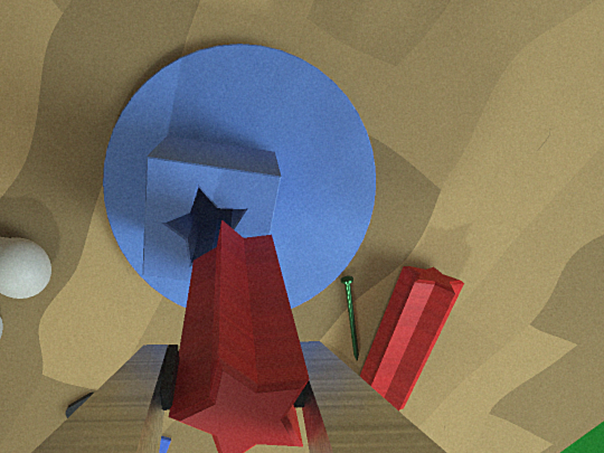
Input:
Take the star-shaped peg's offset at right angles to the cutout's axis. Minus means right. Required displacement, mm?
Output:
10 mm
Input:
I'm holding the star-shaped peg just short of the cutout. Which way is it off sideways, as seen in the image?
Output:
Right.
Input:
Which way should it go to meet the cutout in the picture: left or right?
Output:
Left
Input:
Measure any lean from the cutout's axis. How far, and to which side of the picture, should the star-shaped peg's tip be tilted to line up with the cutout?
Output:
2° to the right
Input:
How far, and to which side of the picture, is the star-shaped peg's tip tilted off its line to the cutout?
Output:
2° to the left
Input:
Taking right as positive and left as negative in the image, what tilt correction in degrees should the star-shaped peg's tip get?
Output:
2°
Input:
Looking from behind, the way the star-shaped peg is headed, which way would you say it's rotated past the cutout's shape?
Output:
Counterclockwise.
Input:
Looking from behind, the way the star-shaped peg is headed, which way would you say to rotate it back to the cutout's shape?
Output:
Clockwise.
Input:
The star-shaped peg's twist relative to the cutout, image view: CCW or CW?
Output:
CCW
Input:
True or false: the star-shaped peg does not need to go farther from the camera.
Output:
True
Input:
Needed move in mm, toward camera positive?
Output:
4 mm
